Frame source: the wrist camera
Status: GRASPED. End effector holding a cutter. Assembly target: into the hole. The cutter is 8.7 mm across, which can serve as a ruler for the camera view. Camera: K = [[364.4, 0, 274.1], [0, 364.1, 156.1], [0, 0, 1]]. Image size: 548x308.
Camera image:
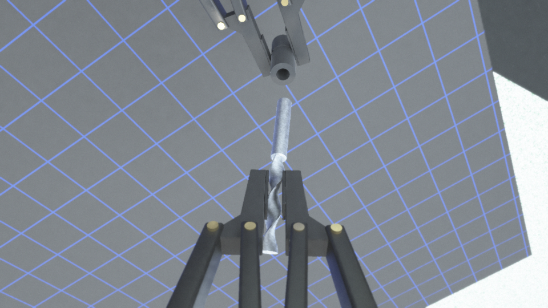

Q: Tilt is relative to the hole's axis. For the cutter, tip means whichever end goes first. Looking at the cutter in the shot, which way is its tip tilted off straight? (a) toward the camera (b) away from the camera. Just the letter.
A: a

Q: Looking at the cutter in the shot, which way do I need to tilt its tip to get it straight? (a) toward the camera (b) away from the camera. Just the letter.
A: b

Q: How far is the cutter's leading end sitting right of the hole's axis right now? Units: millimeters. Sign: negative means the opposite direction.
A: +0.9

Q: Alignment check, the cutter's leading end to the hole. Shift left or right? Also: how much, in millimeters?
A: 0.9 mm left

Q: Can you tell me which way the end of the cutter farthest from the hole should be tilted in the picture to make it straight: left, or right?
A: Right

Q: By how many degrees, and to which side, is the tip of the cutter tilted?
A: 5° to the right

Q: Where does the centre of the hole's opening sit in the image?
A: [282, 74]

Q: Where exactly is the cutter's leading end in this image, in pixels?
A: [284, 101]

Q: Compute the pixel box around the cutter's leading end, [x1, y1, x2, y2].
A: [278, 97, 290, 105]

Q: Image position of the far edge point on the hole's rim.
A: [283, 80]

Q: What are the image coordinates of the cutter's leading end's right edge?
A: [290, 102]

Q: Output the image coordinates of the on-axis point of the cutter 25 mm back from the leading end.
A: [281, 133]

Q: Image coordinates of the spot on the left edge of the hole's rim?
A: [276, 74]

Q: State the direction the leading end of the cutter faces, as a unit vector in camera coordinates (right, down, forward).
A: [0.09, -0.81, 0.57]

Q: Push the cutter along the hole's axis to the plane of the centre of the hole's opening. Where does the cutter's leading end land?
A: [284, 75]
